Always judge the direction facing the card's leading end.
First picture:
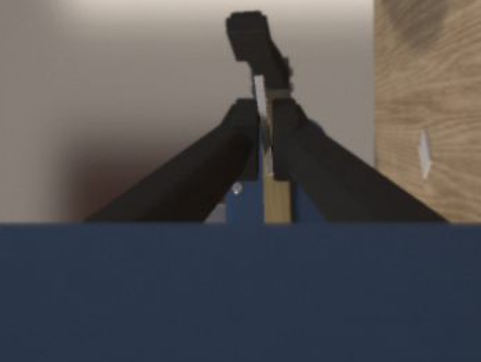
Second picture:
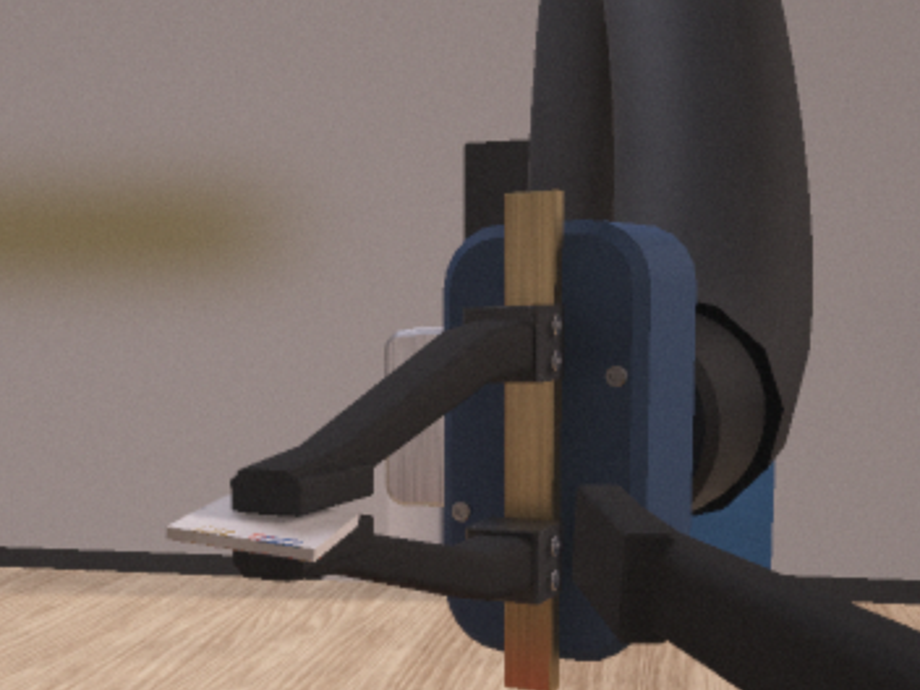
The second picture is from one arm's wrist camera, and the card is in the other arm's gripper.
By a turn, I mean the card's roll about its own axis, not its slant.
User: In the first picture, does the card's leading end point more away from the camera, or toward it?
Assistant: Away
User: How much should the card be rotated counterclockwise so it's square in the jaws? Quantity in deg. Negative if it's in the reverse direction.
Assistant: 7
